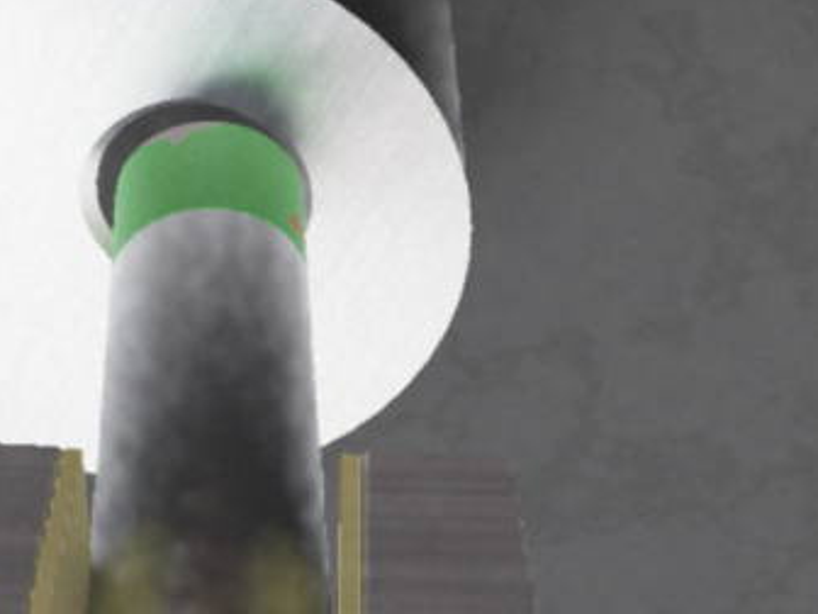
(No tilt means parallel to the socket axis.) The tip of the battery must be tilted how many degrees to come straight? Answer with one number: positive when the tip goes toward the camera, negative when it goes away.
-5°

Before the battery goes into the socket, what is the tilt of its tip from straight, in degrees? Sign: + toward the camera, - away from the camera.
+5°

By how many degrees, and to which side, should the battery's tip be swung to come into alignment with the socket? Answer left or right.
5 degrees, right

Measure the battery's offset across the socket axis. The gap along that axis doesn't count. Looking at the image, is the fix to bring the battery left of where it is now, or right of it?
The fix is to bring it left.

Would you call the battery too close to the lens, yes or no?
Yes
